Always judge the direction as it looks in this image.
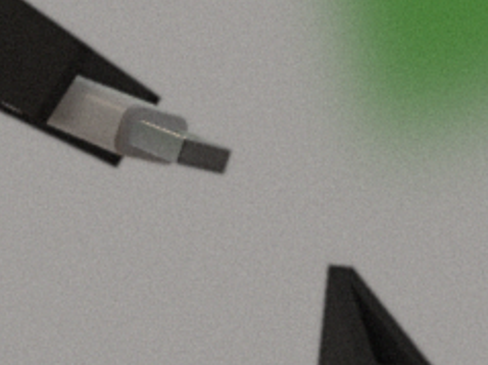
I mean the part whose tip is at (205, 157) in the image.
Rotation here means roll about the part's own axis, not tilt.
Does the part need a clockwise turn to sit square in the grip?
Yes

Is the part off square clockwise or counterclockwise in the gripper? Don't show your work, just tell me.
Counterclockwise
